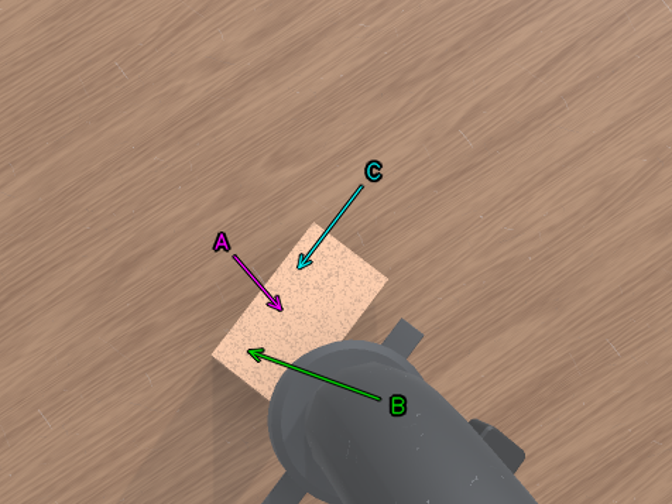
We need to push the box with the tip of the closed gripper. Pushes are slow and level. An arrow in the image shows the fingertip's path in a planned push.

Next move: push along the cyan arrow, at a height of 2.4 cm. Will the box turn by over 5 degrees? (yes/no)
yes
